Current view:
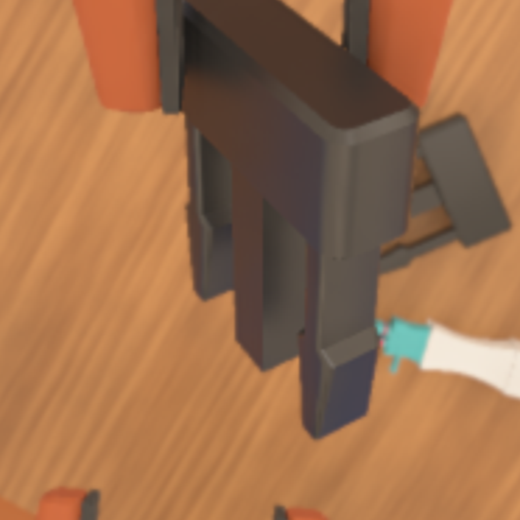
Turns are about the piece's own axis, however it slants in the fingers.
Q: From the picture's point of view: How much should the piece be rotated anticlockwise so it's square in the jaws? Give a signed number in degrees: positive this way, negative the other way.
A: -31
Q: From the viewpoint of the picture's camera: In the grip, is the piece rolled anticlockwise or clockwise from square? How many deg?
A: 31 degrees anticlockwise
